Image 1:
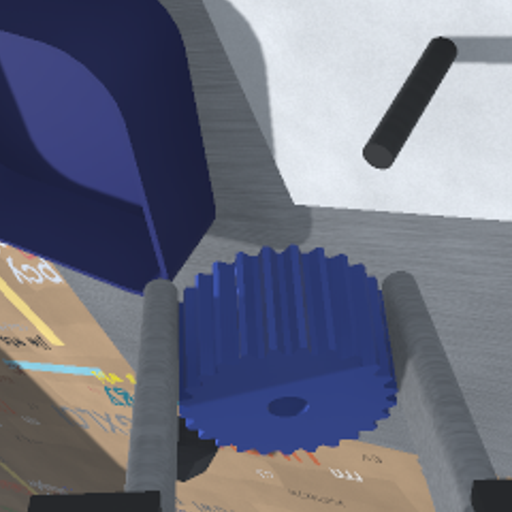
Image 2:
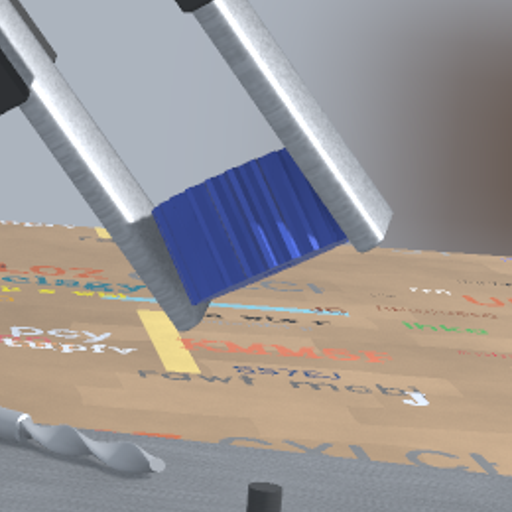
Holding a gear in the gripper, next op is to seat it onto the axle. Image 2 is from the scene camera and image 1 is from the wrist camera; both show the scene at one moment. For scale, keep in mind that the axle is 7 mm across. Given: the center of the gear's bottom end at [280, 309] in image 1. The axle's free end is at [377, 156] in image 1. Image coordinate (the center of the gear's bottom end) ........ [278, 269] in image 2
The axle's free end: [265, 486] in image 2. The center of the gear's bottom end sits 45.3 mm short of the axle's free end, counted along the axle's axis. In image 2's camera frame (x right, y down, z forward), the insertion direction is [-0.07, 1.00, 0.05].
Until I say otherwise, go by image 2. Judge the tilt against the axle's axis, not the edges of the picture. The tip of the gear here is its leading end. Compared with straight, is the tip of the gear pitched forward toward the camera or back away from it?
The tip is pitched forward toward the camera.
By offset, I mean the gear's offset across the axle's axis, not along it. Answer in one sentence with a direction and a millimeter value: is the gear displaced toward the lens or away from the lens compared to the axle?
It is displaced 2 mm toward the lens.
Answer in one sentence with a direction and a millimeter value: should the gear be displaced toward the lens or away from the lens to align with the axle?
It should be displaced 2 mm away from the lens.
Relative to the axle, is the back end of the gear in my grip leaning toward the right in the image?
No
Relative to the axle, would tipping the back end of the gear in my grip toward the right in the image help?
Yes
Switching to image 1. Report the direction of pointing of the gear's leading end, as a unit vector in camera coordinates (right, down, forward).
[-0.03, -0.83, 0.55]
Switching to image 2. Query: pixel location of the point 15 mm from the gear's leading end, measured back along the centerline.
[248, 200]
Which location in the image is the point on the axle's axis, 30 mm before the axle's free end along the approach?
[277, 342]
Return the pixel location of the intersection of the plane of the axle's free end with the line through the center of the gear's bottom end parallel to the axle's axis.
[260, 489]
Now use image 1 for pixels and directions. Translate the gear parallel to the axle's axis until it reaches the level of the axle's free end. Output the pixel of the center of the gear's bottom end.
[378, 148]
